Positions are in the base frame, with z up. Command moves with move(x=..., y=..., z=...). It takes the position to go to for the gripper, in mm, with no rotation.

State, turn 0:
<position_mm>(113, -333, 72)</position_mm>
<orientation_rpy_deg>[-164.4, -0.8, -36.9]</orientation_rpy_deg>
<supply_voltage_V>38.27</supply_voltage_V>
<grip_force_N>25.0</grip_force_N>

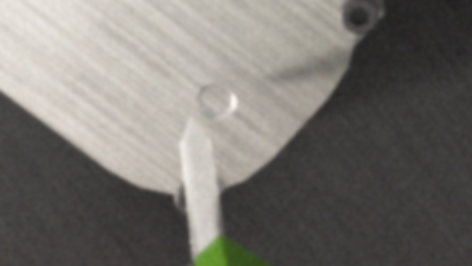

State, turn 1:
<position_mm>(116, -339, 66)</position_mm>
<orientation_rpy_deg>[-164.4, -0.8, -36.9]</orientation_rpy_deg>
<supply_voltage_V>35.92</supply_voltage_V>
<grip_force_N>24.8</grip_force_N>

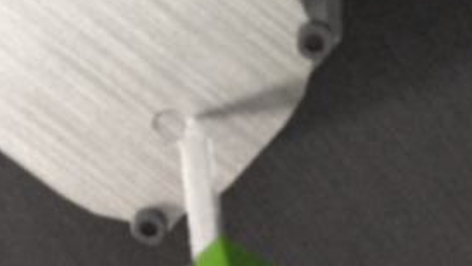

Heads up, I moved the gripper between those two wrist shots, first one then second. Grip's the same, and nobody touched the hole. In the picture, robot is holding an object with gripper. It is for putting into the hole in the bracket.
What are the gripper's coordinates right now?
(116, -339, 66)
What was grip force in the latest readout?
24.8 N
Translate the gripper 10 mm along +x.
move(x=126, y=-339, z=66)
